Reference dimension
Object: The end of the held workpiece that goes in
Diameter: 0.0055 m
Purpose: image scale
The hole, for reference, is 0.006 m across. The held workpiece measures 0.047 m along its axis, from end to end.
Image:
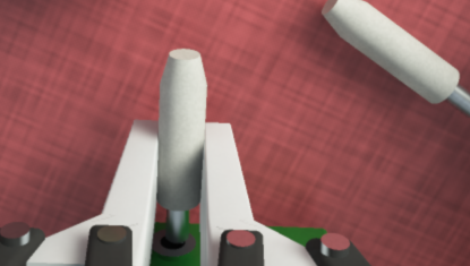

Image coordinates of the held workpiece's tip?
[177, 238]
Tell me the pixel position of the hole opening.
[172, 242]
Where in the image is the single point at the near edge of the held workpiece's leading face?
[176, 243]
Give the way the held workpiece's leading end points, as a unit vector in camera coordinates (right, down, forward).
[-0.05, 0.96, 0.28]
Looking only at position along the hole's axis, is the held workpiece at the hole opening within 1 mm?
yes
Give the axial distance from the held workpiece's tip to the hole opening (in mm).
0.2
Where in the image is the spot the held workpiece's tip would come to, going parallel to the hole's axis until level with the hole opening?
[177, 239]
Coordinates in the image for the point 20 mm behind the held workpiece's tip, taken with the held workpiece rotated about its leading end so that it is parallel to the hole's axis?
[180, 161]
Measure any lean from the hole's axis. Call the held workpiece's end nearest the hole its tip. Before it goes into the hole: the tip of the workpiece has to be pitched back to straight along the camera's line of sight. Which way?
Toward the lens
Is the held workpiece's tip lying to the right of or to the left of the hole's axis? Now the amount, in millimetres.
1.0 mm right
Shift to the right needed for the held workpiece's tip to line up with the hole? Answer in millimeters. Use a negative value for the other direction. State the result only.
-1.0
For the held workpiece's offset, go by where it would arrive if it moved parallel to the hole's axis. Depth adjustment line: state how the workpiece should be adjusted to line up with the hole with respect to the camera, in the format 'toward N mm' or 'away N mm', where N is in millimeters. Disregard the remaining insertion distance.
toward 1.1 mm
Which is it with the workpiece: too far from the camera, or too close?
Too far from the camera, 1.1 mm.
